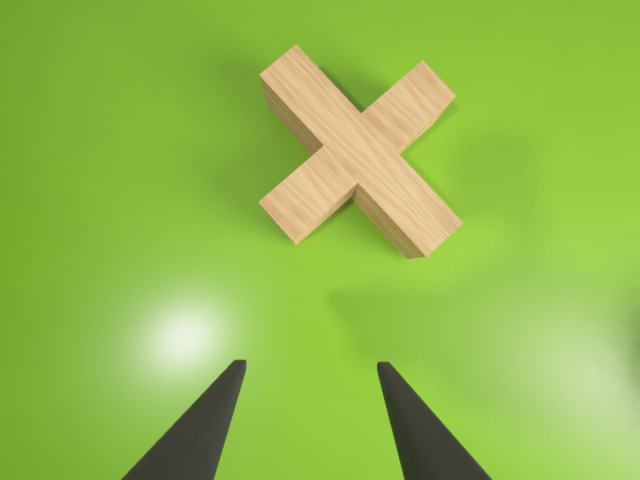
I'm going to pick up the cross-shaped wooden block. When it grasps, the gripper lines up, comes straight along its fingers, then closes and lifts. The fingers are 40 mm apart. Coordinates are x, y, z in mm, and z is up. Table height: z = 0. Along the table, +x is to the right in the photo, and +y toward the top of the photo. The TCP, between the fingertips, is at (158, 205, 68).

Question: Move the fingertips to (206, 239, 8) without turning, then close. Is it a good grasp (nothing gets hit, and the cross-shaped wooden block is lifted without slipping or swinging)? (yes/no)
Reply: no

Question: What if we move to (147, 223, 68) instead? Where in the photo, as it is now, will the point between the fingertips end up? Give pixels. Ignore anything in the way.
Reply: (276, 306)

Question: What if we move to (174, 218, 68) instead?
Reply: (363, 323)

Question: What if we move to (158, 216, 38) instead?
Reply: (312, 315)

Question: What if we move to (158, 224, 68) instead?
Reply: (312, 301)

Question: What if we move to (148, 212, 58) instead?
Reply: (283, 336)

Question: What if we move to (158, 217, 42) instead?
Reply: (312, 314)

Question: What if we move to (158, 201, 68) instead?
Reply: (312, 379)

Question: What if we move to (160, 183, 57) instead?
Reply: (318, 423)
